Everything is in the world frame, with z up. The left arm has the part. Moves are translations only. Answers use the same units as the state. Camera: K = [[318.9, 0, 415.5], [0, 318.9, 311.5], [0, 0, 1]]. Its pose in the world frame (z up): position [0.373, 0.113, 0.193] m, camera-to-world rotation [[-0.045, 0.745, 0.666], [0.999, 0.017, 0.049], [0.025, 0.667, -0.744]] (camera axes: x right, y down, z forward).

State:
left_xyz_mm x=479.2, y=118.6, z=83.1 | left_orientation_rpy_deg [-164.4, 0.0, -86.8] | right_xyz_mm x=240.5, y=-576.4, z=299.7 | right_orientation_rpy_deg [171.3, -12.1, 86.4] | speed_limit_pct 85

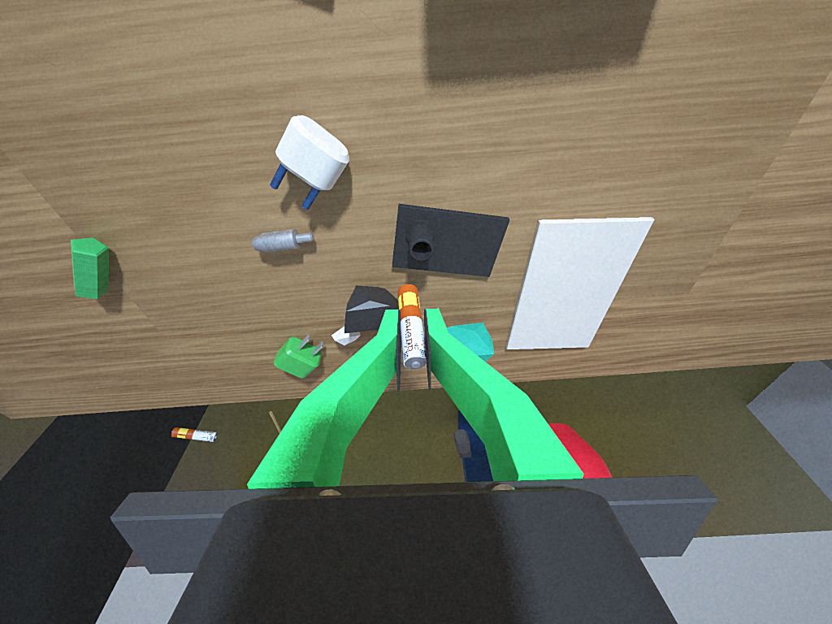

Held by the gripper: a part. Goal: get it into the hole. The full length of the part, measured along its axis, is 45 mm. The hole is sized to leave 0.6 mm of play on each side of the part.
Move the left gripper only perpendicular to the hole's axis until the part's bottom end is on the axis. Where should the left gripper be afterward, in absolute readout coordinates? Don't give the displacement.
x=476.3, y=127.1, z=83.1

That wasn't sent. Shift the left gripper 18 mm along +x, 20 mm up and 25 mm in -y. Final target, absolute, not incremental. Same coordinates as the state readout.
x=497.2, y=93.6, z=103.1
